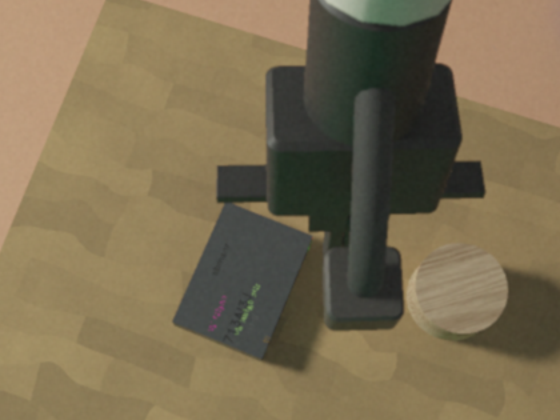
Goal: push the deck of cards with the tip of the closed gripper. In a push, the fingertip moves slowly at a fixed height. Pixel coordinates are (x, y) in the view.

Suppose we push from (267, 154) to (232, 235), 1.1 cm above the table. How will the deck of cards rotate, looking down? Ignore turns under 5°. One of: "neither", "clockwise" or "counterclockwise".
counterclockwise
